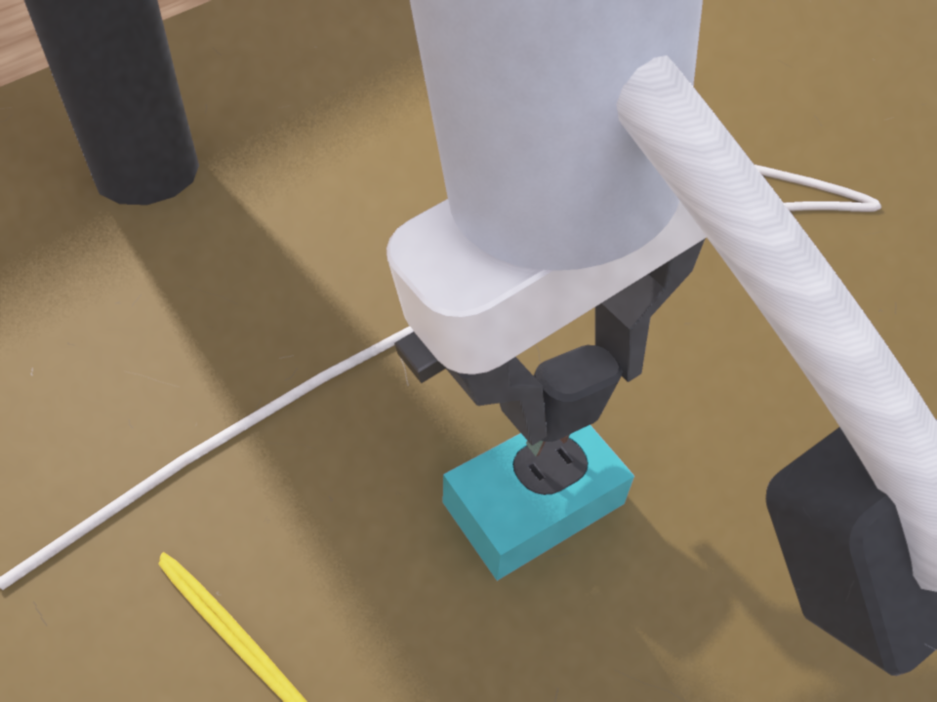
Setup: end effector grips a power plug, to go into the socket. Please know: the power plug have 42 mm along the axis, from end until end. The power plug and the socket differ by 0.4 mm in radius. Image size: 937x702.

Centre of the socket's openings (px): x=550, y=463
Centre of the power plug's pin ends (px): x=545, y=443
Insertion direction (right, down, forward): [-0.04, 0.63, 0.77]
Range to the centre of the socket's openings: 30.5 cm
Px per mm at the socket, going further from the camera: 2.4
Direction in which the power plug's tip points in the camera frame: [-0.20, 0.65, 0.73]
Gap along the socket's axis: 7.7 mm
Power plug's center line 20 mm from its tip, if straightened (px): x=552, y=411
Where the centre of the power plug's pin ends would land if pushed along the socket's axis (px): x=543, y=454
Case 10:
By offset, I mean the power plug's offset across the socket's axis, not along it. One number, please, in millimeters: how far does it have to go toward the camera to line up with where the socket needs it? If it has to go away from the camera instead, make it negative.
+3.0 mm
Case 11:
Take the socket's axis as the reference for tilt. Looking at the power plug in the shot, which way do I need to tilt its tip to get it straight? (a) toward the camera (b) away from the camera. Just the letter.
b
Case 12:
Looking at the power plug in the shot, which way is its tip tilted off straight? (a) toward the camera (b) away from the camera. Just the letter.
a
